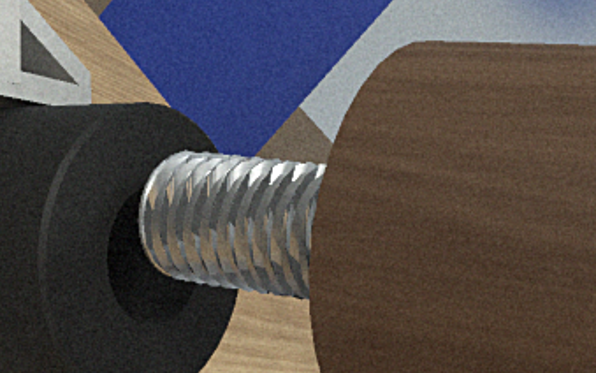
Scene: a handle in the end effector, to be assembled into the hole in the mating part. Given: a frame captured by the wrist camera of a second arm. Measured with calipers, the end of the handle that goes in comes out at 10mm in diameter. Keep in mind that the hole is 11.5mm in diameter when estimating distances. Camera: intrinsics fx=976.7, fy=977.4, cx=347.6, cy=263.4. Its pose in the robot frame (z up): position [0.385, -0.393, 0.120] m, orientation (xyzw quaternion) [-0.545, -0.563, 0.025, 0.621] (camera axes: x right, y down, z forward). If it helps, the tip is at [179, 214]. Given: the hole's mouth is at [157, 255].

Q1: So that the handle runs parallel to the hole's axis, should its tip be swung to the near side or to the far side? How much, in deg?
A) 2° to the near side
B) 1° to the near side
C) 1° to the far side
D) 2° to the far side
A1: A
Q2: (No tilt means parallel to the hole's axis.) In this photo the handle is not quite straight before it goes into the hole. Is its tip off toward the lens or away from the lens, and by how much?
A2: Away from the lens, 2°
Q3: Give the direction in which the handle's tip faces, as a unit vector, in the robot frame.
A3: [-0.76, -0.26, -0.60]
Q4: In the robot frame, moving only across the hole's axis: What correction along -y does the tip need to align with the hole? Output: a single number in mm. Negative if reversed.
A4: -2.9
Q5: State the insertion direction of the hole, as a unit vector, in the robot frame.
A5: [-0.71, -0.26, -0.66]
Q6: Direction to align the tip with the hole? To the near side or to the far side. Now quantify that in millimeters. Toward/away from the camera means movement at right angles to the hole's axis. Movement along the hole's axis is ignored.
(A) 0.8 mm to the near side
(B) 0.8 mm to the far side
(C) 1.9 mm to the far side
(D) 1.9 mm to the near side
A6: C
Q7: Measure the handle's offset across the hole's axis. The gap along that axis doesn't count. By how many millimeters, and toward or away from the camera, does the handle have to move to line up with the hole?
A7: 1.9 mm away from the camera.
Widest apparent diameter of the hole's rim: 141 px
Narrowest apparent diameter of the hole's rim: 94 px
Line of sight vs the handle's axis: 49°
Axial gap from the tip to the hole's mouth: 3.7 mm
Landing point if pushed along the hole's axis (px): [143, 213]
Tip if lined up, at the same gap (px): [193, 257]
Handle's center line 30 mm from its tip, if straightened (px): [557, 228]
